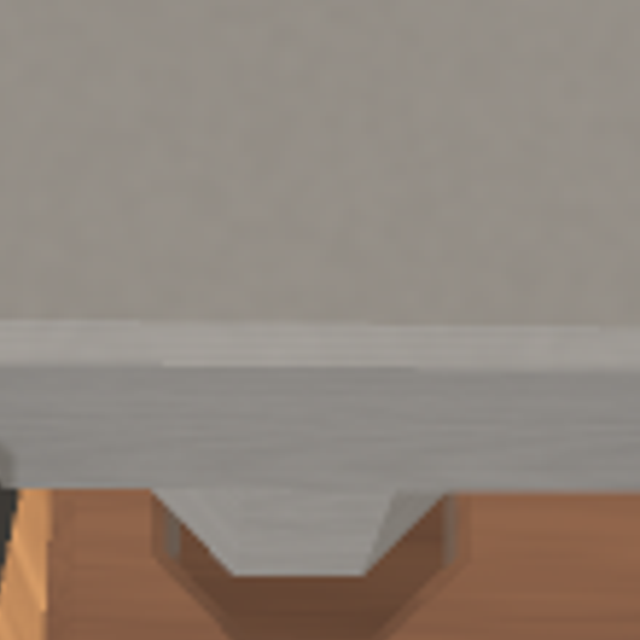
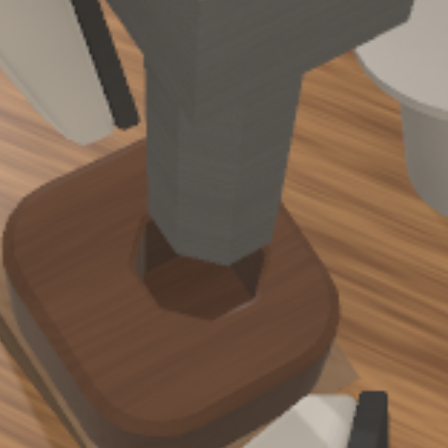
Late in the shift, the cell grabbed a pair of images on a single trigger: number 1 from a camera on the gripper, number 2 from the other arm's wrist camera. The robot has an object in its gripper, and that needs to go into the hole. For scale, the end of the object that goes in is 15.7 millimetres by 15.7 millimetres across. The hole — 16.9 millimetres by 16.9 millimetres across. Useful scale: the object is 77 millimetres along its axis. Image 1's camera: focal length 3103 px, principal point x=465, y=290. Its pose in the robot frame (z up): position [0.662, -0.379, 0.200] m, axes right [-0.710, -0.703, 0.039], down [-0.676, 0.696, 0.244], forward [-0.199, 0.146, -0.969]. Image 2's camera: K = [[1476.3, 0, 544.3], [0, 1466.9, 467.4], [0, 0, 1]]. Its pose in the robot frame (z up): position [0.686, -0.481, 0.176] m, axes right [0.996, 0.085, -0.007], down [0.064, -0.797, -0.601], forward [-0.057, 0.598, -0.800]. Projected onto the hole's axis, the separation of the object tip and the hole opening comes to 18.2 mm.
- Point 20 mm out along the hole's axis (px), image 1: x=313, y=435
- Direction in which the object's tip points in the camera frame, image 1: [-0.08, 0.22, 0.97]
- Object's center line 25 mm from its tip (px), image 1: x=317, y=327
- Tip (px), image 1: x=298, y=426
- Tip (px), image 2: x=215, y=205
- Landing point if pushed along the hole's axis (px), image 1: x=299, y=477
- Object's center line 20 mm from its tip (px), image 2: x=221, y=135
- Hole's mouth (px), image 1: x=312, y=491
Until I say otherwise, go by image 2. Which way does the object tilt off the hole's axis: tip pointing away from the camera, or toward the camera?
Away
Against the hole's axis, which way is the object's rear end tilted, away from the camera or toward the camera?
Toward
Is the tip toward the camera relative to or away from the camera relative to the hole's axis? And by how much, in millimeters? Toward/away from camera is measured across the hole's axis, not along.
0 mm
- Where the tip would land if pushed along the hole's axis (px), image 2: x=208, y=260
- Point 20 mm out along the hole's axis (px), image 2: x=207, y=196
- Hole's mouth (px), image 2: x=200, y=258
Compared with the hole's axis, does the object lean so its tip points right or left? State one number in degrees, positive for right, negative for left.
+1
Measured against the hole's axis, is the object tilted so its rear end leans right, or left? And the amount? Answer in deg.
1 deg left
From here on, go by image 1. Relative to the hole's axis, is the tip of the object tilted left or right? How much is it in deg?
2 deg left
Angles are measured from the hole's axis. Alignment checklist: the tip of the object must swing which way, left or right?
right
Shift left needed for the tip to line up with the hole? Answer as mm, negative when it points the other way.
-1
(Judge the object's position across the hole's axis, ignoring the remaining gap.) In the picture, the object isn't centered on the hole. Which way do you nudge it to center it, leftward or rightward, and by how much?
Rightward, 1 mm
